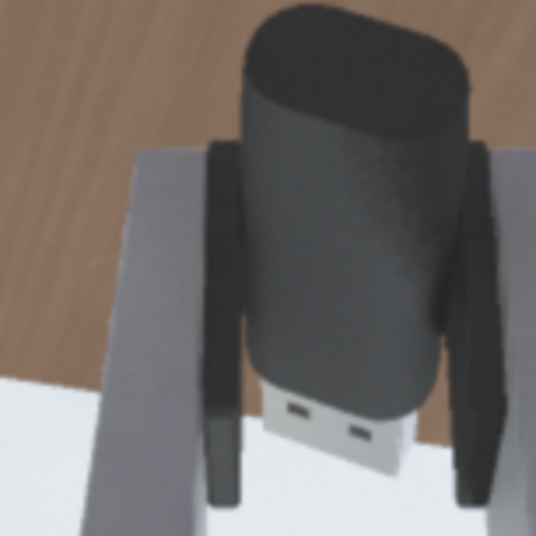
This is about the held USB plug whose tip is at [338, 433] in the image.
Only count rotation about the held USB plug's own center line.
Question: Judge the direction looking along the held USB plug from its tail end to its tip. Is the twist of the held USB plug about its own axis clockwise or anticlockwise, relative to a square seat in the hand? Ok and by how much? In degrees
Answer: clockwise, 22.6°
